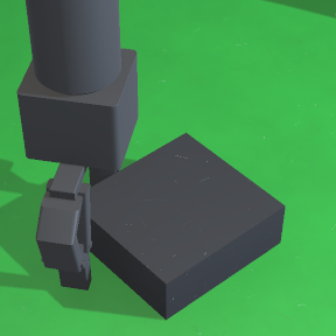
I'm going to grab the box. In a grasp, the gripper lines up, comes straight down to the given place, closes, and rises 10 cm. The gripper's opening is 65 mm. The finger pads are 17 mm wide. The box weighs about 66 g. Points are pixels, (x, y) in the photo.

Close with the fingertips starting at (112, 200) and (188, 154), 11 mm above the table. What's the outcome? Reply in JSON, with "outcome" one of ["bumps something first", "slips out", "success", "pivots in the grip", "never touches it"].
{"outcome": "bumps something first"}
